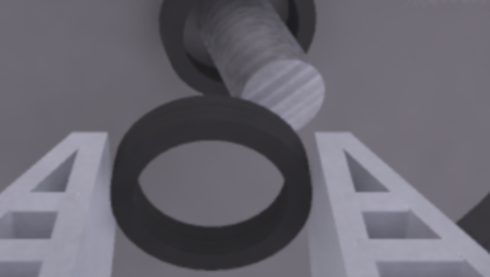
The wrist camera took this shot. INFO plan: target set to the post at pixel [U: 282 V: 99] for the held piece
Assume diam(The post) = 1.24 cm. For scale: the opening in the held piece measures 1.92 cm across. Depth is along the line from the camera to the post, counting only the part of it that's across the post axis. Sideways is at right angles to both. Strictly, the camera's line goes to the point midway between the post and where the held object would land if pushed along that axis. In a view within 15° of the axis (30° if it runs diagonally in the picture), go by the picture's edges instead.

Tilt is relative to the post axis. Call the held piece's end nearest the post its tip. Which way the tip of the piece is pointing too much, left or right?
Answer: It points too much to the right.

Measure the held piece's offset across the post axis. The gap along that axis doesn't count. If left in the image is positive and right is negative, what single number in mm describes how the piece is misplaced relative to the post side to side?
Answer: +13.0 mm

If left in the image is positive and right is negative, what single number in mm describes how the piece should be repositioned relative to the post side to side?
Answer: -13.0 mm
